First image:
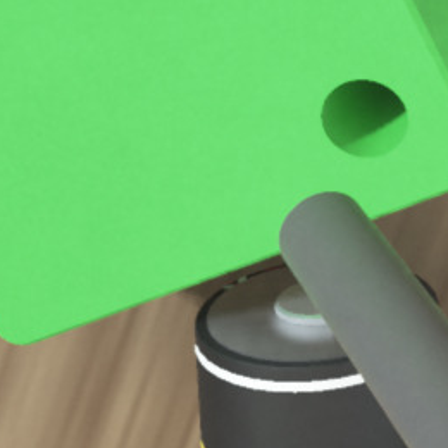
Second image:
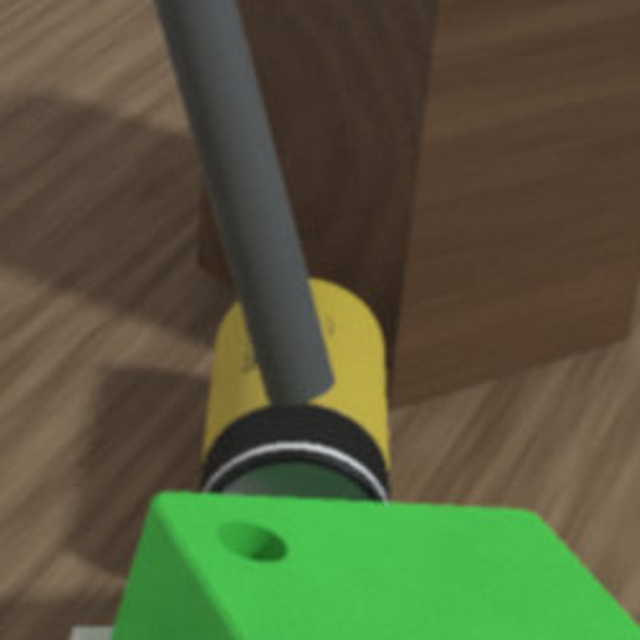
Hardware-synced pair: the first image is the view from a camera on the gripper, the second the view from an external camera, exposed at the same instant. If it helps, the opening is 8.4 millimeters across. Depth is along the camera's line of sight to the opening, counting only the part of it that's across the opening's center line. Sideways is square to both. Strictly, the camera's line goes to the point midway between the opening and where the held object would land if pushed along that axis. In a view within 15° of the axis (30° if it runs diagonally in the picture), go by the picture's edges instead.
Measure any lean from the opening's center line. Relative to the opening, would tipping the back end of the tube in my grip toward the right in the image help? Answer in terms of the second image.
Yes

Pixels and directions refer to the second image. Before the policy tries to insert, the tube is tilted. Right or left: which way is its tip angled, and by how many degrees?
Right, 31 degrees

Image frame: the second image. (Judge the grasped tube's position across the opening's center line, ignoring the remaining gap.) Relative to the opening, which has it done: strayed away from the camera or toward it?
away

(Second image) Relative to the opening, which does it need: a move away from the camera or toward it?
toward

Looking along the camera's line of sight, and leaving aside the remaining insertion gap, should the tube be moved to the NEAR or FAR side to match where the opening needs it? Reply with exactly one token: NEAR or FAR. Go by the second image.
NEAR
